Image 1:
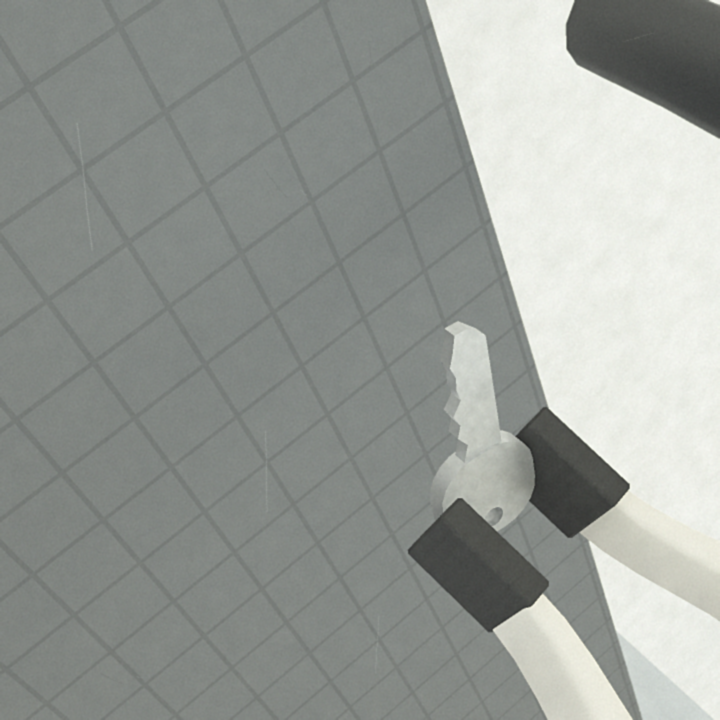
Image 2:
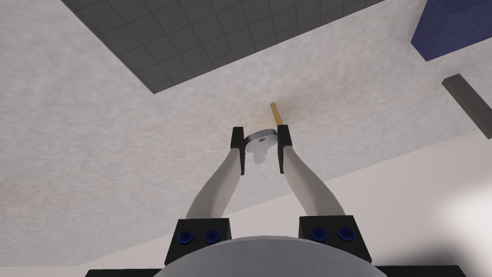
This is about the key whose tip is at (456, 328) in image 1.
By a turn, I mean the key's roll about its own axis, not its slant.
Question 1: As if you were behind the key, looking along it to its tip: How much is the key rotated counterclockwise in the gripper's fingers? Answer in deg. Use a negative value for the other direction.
16.3
